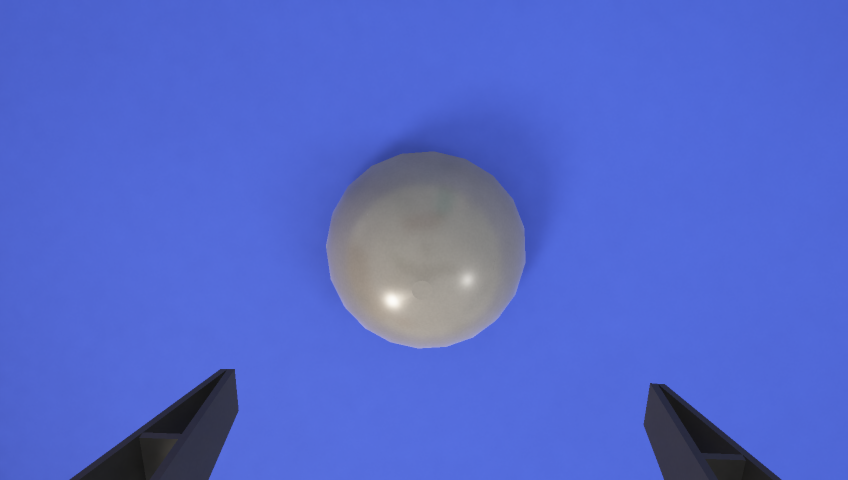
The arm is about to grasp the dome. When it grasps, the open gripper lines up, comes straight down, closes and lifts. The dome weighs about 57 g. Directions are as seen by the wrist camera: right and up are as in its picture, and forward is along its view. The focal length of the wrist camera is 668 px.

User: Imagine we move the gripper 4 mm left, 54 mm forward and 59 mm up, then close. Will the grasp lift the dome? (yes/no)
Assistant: no
